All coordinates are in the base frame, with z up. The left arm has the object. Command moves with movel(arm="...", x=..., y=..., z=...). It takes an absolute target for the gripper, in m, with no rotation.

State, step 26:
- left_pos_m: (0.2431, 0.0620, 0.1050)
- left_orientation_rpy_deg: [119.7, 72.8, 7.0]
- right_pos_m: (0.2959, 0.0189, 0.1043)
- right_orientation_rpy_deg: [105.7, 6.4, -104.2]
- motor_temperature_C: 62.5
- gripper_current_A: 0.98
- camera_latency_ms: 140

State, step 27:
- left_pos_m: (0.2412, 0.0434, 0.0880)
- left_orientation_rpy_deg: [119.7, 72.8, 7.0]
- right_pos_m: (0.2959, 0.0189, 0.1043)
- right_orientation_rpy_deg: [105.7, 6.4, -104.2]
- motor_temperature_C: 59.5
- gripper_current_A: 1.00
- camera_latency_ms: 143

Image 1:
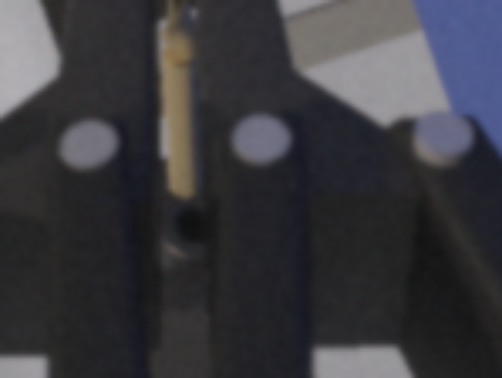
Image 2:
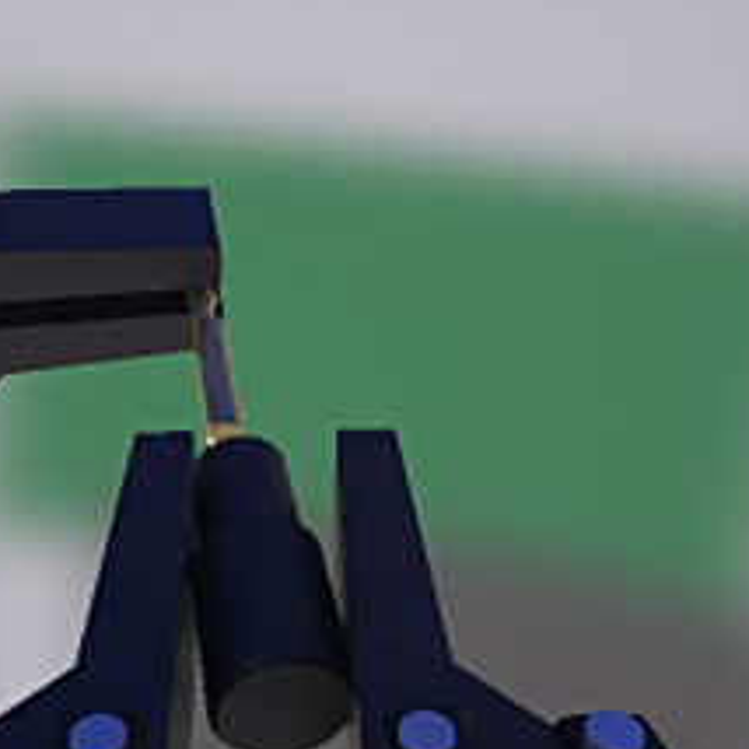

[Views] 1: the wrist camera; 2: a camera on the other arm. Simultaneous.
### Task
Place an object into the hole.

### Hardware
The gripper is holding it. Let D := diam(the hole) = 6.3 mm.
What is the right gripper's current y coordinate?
0.0189 m
